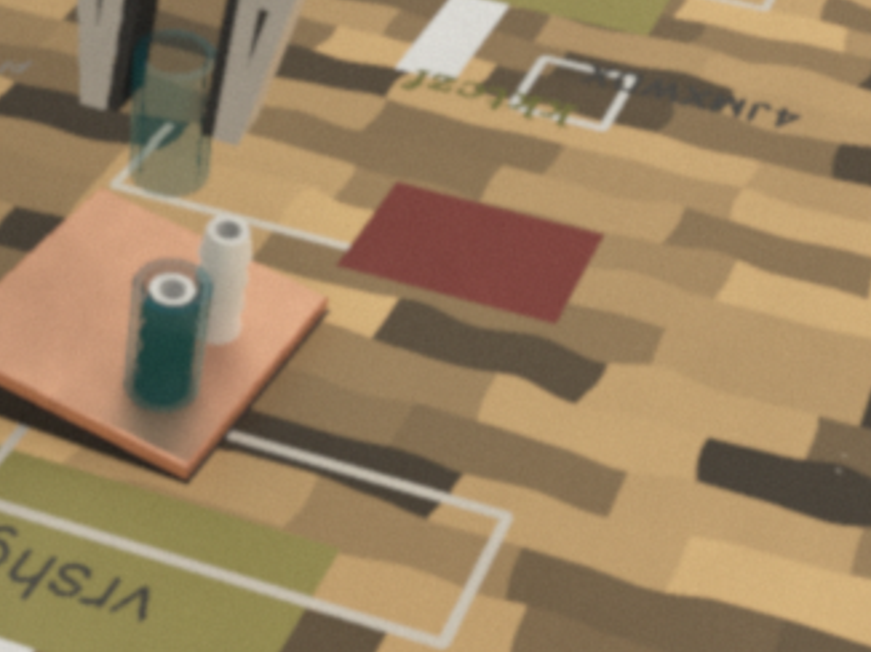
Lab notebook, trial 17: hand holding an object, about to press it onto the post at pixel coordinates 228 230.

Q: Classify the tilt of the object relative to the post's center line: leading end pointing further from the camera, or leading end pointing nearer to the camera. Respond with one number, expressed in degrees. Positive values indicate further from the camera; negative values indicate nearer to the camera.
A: 0

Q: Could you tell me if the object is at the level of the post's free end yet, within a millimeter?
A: no

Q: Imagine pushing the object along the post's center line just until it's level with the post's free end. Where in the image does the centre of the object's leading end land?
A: (164, 219)

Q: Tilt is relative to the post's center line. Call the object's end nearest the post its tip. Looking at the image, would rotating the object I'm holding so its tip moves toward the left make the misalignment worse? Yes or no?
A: No

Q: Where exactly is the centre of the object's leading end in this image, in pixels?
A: (169, 172)

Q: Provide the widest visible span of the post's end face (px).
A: 43

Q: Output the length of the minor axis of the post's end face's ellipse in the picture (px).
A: 29

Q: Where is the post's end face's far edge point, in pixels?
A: (229, 215)

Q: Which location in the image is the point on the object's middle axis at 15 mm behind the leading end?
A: (173, 106)
